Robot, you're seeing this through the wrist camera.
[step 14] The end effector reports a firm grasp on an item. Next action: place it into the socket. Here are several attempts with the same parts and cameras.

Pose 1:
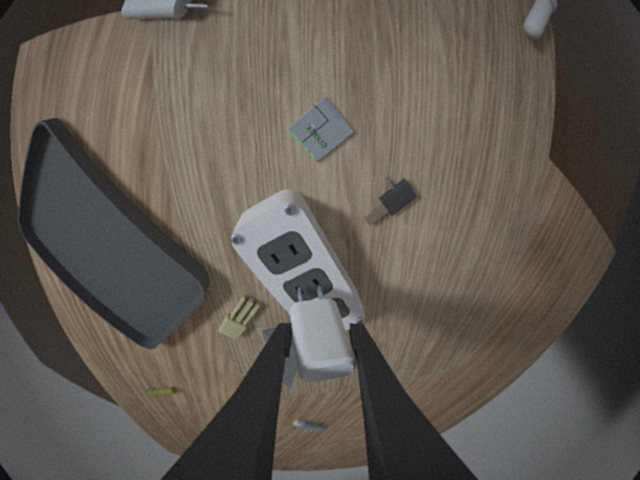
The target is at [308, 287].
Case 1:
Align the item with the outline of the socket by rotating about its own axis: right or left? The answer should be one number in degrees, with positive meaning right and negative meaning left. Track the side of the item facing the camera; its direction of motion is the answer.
-27

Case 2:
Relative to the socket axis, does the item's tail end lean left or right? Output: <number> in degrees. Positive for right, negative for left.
+5

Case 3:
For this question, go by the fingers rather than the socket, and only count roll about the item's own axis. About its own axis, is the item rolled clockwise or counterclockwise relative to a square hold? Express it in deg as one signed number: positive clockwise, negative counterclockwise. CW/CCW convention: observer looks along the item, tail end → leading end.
0

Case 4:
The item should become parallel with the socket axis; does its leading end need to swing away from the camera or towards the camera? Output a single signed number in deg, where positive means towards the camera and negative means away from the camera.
+2

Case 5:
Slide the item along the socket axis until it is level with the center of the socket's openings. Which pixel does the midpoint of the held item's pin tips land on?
[308, 286]

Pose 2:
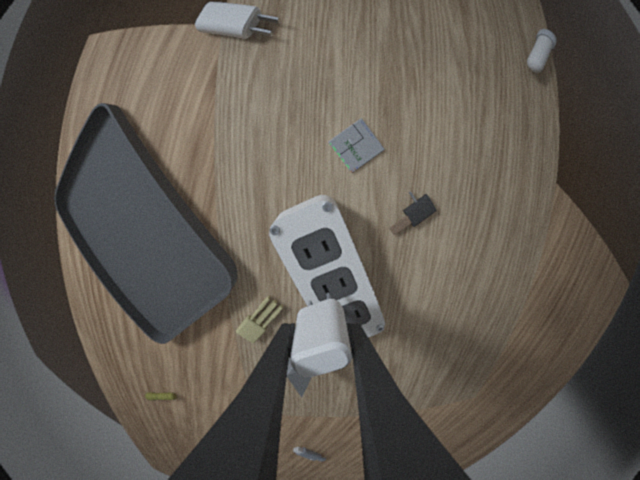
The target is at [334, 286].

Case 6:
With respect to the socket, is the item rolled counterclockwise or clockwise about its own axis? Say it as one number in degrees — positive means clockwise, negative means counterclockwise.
+2

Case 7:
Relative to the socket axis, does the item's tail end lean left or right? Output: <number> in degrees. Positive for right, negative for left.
+1

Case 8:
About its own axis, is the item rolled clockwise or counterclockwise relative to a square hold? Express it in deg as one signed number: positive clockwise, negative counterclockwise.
-22

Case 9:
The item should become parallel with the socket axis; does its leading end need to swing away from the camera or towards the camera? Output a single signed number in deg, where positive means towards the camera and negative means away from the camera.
+6

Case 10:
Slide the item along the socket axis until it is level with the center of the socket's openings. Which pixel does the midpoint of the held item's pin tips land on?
[320, 292]

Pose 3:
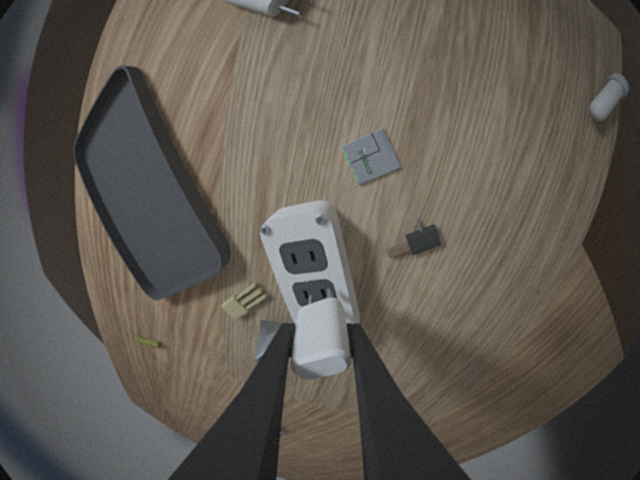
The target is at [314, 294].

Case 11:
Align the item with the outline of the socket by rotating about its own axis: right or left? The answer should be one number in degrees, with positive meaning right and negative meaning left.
+9

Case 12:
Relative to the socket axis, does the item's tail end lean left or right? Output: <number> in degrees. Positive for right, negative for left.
+8

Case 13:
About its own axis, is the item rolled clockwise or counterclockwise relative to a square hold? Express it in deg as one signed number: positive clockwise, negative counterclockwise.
-23

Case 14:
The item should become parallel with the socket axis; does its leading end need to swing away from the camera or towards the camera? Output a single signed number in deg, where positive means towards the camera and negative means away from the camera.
+9

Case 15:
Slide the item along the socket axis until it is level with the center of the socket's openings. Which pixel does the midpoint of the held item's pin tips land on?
[322, 289]

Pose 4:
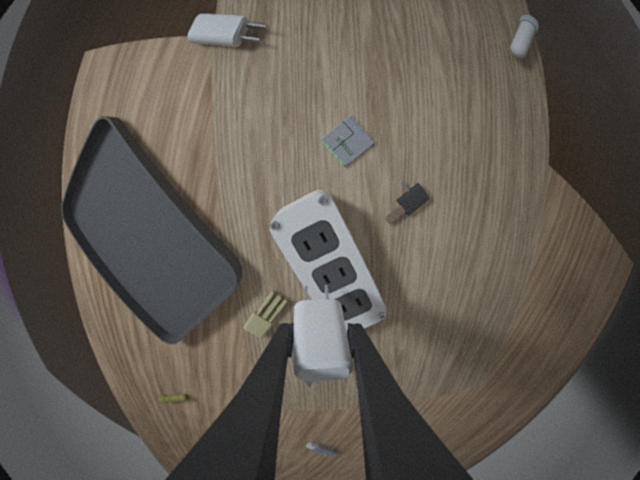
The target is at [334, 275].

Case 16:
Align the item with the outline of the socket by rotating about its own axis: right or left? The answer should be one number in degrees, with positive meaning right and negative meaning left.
-28

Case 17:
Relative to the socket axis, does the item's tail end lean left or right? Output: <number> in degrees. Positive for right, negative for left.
+4

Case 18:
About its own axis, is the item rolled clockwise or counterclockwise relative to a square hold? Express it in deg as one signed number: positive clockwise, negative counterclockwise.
0

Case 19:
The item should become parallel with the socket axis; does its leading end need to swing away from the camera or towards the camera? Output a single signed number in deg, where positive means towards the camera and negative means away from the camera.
-10

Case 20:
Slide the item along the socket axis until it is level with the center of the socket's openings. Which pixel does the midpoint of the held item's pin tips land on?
[316, 274]

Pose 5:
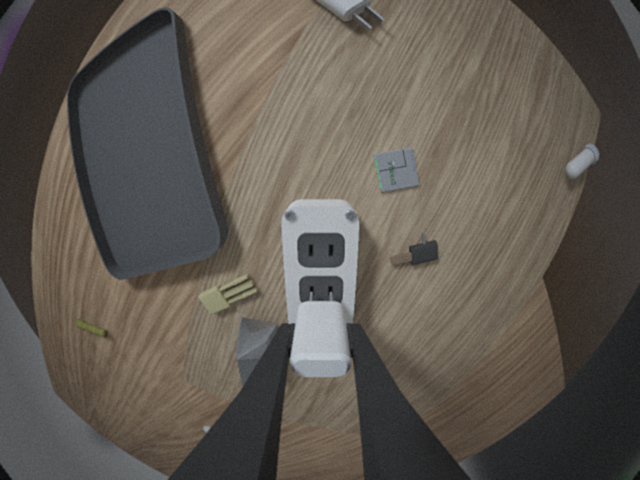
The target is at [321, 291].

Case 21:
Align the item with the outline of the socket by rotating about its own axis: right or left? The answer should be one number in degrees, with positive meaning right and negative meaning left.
0

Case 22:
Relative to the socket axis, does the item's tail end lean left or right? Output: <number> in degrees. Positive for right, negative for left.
0

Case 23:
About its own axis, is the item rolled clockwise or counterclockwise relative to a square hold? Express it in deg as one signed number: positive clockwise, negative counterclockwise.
0

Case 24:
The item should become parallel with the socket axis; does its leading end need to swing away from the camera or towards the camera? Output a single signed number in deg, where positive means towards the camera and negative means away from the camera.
0

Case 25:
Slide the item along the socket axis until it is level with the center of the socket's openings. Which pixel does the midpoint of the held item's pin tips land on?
[321, 291]

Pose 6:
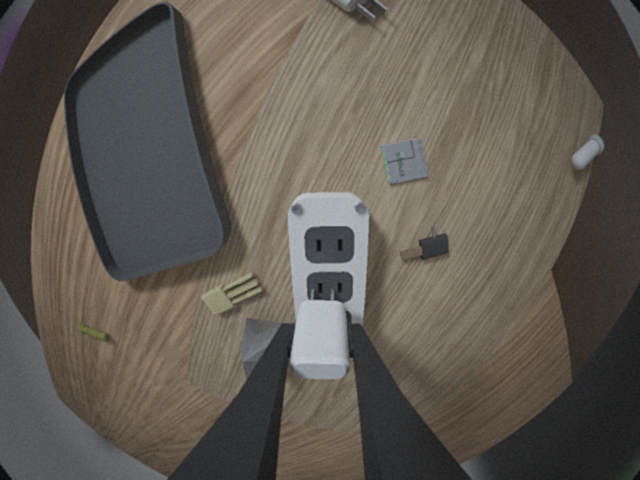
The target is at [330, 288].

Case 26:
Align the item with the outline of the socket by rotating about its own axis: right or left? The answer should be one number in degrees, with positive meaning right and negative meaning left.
-1

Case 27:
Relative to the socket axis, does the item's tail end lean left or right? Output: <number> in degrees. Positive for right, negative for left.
-1

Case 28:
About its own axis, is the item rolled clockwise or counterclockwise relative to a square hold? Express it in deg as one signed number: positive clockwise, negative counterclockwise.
0

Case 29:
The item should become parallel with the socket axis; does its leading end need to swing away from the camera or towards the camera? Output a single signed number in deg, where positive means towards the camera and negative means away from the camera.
-4

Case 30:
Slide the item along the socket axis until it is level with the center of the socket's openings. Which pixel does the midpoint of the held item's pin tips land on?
[322, 292]

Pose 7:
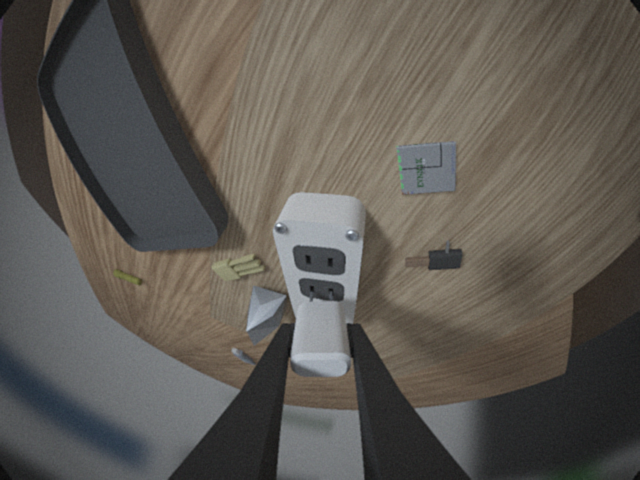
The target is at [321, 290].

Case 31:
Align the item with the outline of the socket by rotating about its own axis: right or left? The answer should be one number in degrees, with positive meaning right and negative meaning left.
+2

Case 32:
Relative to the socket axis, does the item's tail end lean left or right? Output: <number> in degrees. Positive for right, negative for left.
+7

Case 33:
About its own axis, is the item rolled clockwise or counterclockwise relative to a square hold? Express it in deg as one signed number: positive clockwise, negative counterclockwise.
-2

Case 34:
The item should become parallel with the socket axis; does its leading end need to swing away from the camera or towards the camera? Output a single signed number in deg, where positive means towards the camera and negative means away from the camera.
+27

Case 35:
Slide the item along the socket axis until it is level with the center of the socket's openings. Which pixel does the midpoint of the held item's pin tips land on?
[321, 292]

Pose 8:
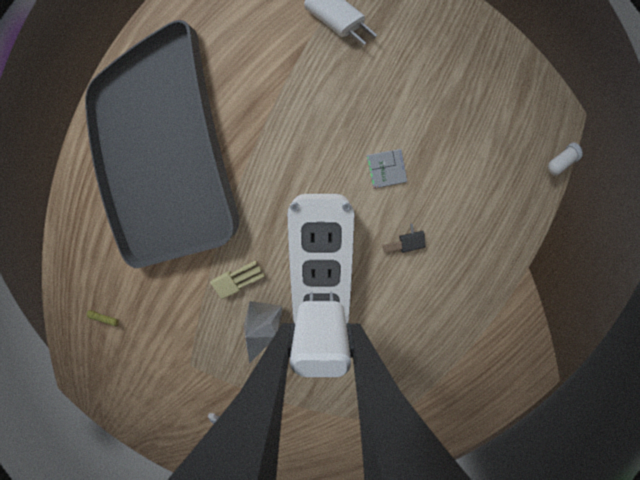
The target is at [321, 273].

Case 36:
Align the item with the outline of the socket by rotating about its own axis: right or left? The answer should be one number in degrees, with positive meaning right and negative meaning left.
0

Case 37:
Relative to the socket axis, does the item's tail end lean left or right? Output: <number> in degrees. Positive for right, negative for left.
0

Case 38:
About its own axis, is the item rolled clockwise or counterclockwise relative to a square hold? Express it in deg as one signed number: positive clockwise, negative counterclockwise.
0

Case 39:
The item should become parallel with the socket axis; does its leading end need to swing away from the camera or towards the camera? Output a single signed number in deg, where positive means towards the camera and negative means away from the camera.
0

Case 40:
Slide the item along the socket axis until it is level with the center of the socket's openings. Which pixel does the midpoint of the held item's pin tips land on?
[321, 273]
